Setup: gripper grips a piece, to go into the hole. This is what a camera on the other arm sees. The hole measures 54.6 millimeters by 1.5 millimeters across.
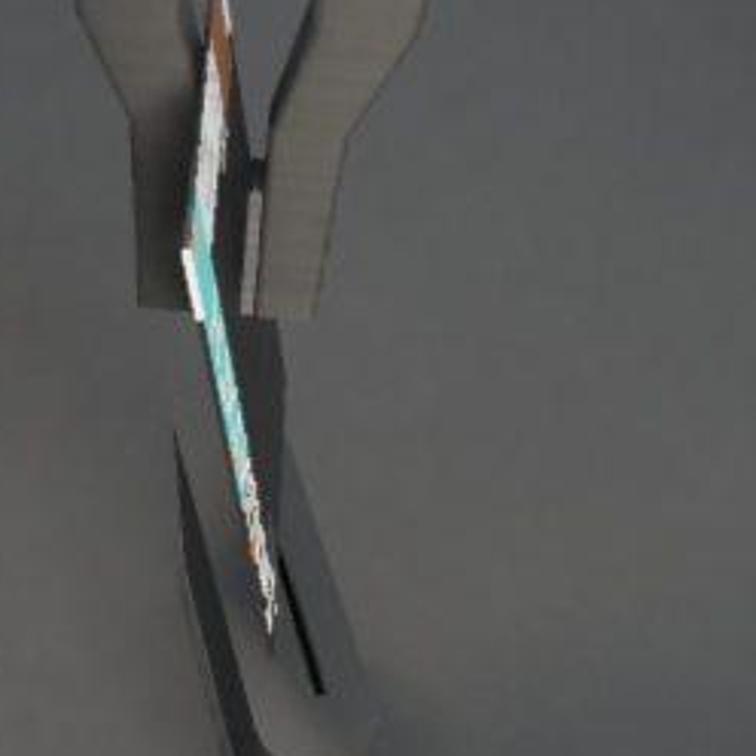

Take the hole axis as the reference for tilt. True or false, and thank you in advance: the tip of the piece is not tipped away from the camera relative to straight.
False

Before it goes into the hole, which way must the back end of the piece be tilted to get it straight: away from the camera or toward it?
The back end must be tilted 3.1° away from the camera.

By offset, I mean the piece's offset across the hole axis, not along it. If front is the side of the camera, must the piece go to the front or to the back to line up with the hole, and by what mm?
To the front, 6.0 mm.

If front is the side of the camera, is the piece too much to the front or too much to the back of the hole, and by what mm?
Too much to the back, 6.0 mm.

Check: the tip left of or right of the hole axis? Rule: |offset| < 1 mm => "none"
none

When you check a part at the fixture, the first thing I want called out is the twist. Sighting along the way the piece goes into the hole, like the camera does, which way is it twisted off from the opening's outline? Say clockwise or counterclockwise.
clockwise

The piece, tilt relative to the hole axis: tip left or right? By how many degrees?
Right, 5.5°

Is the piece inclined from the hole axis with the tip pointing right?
Yes

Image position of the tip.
(277, 510)

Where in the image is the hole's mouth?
(276, 548)

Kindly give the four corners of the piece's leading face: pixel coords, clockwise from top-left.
(280, 386), (286, 385), (274, 651), (268, 651)

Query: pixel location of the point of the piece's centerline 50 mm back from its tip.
(238, 293)

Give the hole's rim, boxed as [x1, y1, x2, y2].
[234, 424, 324, 688]

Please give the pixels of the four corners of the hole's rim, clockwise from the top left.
(234, 426), (243, 424), (324, 687), (314, 688)

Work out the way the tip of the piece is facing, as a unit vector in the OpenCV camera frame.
[0.14, 0.66, 0.74]

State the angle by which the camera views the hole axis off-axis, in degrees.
38.3°

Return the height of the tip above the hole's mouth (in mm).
1.7 mm

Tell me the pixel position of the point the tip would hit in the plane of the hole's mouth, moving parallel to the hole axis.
(277, 517)
